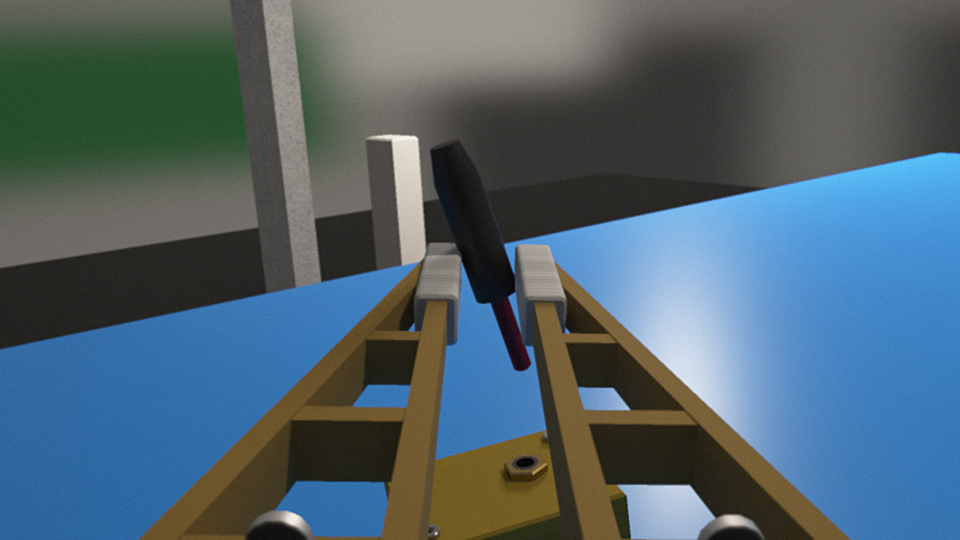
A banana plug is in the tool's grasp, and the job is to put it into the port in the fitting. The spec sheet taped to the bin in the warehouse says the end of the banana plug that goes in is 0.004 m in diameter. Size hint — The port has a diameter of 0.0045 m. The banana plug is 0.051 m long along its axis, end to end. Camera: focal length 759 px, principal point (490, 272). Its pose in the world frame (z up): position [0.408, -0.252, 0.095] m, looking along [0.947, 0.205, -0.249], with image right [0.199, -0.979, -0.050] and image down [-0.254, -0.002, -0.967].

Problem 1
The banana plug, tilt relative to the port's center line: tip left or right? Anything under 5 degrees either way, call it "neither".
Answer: Right

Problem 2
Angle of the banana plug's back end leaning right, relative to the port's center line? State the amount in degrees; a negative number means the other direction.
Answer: -11

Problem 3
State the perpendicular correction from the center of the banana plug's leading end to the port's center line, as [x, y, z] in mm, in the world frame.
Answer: [8.3, 4.4, 0.0]

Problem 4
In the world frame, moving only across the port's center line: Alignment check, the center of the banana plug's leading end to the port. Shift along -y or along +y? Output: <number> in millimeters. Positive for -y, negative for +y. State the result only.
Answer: -4.4

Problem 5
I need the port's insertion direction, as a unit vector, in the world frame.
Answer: [0.04, -0.08, -1.00]

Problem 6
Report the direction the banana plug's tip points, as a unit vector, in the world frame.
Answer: [0.11, -0.25, -0.96]

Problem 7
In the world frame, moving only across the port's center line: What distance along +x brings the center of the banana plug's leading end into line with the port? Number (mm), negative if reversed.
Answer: 8.3

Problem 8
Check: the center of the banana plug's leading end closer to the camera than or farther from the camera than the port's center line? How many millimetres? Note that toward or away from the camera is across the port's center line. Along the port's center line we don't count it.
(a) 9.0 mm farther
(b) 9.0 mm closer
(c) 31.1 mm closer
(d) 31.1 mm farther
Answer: b

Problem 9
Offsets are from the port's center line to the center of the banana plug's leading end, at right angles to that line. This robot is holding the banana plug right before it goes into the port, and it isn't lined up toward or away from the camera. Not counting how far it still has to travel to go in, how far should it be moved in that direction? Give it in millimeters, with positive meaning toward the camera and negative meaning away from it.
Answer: -9.0 mm

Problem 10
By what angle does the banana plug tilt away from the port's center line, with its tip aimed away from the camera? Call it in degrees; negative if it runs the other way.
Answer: 2

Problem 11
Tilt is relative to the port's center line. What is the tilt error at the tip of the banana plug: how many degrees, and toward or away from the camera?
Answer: 2° away from the camera
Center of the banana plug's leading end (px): (523, 368)
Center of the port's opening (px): (525, 462)
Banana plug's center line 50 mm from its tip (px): (445, 147)
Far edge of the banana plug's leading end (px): (522, 365)
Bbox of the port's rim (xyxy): [515, 458, 534, 467]
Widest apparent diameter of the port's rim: 19 px
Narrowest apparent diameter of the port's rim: 10 px
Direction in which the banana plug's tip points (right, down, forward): [0.32, 0.90, 0.30]
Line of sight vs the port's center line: 60 degrees
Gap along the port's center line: 27.9 mm
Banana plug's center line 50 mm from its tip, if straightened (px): (492, 135)
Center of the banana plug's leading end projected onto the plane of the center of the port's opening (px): (538, 481)
